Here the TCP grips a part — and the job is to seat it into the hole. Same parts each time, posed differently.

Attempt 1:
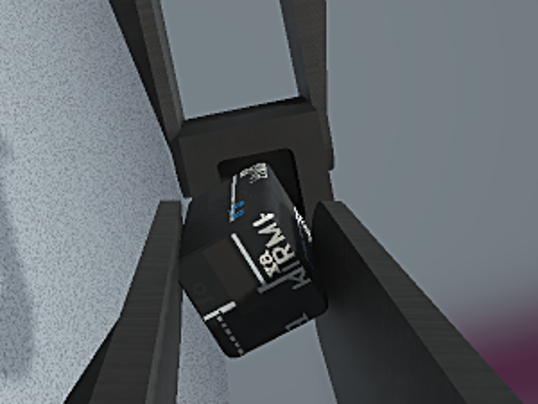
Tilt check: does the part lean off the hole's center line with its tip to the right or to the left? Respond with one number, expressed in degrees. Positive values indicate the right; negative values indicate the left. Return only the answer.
3
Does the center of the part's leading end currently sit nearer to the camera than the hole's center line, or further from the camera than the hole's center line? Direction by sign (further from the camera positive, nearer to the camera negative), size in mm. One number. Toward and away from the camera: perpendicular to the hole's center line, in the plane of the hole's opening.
-4
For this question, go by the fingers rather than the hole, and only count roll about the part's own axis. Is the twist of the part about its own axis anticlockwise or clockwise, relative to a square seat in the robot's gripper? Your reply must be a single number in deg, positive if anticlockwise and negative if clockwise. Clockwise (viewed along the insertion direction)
32
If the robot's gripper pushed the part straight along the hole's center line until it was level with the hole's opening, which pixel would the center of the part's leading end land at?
(240, 177)
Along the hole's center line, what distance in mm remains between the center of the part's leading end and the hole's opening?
28 mm

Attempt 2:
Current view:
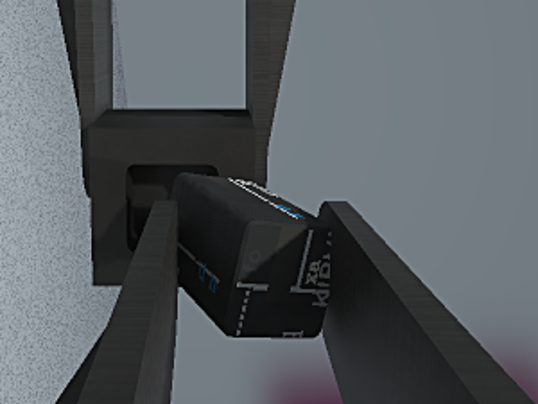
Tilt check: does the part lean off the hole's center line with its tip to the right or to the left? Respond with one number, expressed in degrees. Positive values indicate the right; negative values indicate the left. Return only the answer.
-25
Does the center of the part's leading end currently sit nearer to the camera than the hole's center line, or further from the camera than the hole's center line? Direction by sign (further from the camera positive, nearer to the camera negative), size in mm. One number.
-1
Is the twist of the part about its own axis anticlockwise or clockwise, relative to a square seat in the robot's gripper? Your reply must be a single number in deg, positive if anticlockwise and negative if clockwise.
-14
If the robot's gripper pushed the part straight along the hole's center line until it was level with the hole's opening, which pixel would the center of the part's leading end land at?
(207, 209)
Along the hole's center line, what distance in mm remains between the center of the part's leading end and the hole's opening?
7 mm

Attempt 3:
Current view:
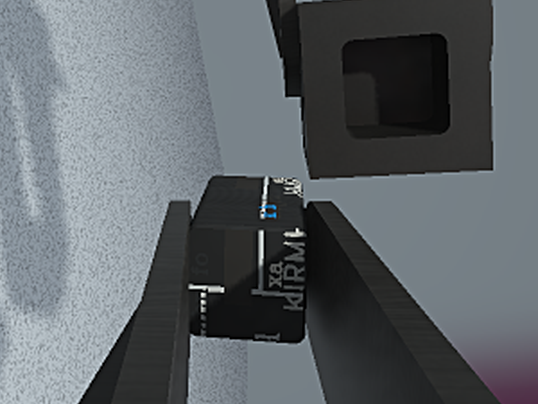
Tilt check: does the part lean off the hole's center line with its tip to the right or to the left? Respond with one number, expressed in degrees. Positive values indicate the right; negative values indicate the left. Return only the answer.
1
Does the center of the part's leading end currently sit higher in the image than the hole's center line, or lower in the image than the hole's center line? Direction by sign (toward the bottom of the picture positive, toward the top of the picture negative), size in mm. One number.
25
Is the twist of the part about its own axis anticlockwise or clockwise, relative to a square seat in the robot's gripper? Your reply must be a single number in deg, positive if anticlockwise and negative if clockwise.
0
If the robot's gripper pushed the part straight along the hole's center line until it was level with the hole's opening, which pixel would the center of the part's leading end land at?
(254, 217)
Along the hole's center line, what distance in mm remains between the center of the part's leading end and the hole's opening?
Unclear when looking along the axis: probably 0 to 6 mm. A look from the side would help.

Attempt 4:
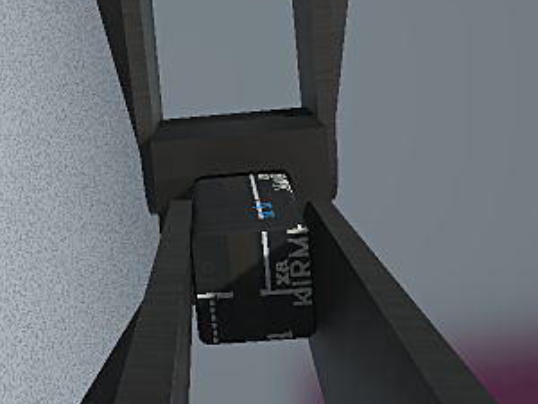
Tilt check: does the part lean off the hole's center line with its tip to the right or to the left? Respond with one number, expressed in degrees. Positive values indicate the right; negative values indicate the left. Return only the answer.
0
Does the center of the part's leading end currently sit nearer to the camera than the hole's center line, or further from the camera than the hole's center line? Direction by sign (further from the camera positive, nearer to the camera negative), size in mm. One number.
0
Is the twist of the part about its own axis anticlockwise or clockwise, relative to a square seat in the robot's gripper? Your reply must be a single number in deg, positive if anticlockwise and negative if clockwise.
5
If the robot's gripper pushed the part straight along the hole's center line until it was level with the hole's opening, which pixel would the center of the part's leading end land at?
(243, 220)
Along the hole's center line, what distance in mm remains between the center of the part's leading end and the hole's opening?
0 mm

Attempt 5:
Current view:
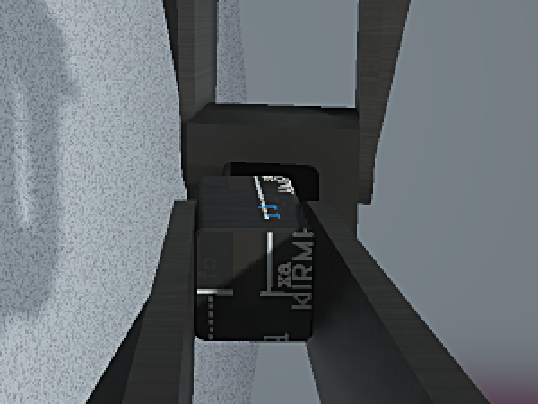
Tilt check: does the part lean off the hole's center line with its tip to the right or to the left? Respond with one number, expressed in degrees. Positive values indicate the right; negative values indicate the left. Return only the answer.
-10
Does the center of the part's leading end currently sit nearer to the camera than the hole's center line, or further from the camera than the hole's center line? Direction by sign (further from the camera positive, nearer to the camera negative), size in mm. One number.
2
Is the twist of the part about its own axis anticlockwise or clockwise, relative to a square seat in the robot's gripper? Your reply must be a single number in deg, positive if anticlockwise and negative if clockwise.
0
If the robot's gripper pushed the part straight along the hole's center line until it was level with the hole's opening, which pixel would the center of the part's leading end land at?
(245, 213)
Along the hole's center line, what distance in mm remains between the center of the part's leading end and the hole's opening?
4 mm

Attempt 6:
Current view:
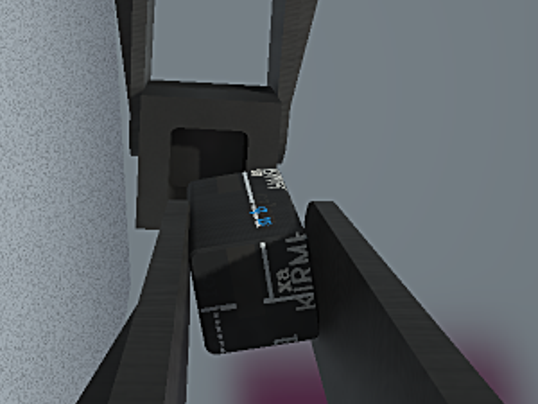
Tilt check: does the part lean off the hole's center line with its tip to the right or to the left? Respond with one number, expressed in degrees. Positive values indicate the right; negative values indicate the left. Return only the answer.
-1
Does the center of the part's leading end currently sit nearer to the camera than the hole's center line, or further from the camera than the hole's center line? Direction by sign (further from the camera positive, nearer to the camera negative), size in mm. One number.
1
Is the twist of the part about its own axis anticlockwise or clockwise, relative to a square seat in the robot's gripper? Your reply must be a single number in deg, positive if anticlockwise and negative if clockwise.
10
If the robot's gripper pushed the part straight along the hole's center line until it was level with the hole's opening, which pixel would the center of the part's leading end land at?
(231, 168)
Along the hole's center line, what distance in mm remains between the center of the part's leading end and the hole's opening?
29 mm

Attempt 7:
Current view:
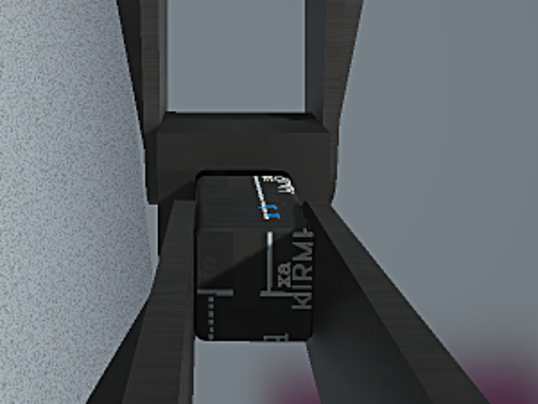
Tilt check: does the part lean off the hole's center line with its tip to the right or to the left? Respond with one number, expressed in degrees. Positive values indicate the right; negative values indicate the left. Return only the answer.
0
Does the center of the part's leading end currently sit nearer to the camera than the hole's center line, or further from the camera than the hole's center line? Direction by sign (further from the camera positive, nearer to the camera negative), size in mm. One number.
0
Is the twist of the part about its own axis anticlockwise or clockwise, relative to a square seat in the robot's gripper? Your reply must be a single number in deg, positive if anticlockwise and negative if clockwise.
0
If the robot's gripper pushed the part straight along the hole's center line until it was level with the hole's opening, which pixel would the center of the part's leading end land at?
(242, 216)
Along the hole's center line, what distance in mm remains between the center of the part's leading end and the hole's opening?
2 mm

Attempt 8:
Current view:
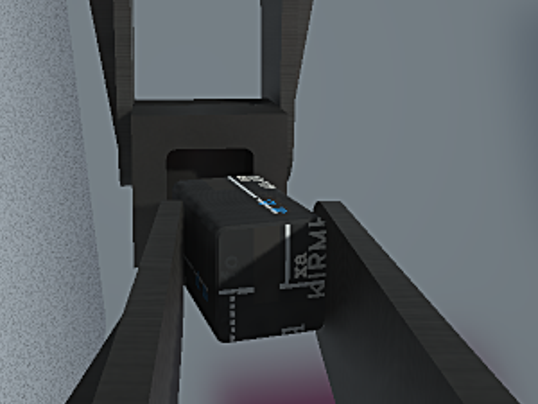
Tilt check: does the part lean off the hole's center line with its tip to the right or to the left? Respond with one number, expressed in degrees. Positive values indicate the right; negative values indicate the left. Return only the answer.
-11
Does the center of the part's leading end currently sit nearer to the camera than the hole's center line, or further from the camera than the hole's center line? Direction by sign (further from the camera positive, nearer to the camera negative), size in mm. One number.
2
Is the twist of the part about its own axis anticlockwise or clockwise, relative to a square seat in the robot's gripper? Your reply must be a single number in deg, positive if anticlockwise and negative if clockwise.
0
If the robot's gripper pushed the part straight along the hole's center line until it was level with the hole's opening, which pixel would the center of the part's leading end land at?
(210, 199)
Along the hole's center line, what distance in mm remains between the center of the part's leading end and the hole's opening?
14 mm
